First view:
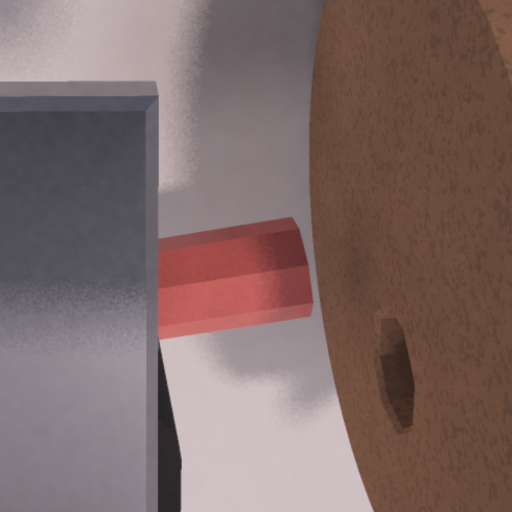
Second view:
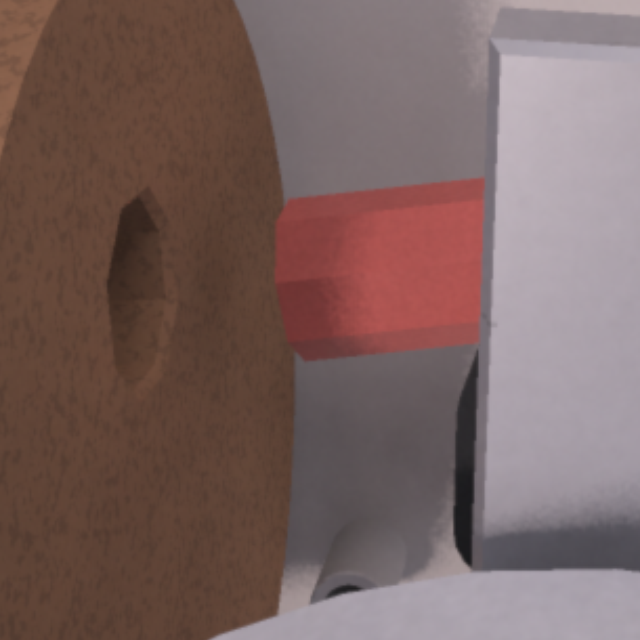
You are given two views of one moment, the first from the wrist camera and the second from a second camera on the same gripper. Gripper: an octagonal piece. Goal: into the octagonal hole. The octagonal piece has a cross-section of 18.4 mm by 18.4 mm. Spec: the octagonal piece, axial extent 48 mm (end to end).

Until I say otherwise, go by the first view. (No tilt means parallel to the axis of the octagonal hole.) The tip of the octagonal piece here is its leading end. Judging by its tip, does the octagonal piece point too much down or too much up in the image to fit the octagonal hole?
up
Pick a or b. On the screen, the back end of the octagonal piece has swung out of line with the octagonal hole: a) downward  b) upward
a
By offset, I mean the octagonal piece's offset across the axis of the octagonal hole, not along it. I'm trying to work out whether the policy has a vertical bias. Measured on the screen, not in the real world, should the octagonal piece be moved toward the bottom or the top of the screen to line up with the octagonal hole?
Bottom
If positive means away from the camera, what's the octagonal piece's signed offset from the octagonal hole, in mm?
+18 mm
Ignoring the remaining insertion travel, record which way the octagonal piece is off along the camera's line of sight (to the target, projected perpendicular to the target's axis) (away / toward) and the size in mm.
Away, 18 mm
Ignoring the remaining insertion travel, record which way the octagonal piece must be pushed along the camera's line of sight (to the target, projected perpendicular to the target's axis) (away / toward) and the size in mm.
Toward, 18 mm
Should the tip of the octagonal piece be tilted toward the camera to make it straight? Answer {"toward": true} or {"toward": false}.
{"toward": false}
